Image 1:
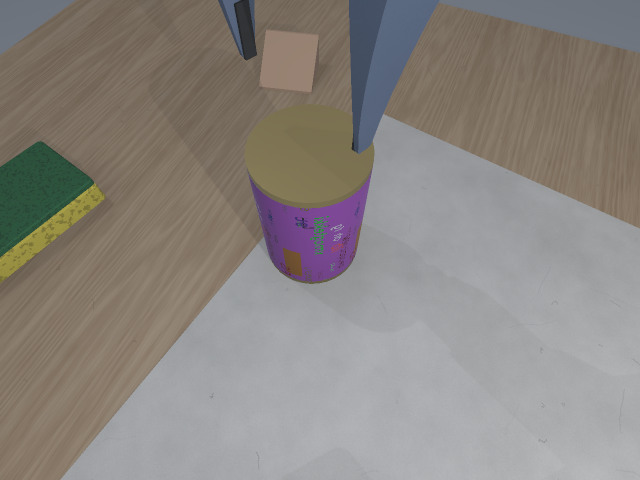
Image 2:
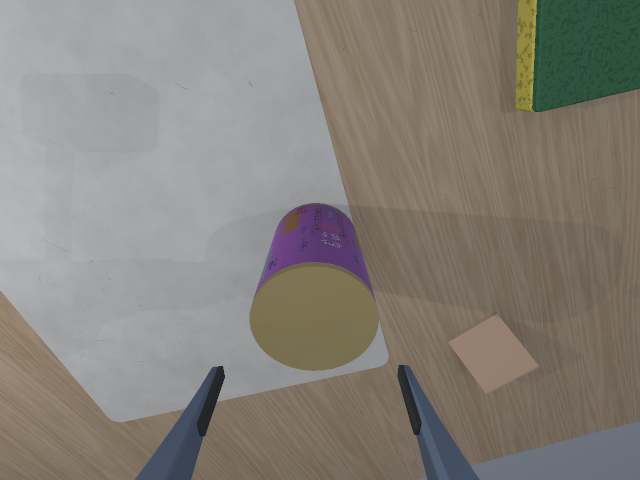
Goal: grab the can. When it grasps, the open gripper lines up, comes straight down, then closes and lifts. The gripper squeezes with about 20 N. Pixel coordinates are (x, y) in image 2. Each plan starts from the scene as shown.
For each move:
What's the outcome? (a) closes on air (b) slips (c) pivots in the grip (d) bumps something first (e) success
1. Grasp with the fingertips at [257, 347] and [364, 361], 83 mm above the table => a
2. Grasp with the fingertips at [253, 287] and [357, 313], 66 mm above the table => e
